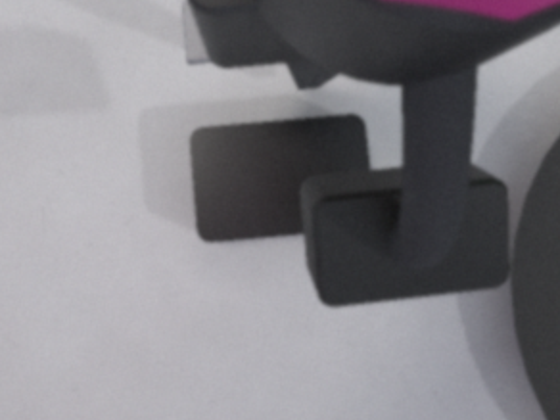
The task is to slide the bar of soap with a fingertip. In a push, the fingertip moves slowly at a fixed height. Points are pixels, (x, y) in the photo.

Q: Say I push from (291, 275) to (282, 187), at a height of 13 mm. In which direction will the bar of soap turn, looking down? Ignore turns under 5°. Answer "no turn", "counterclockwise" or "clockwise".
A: no turn
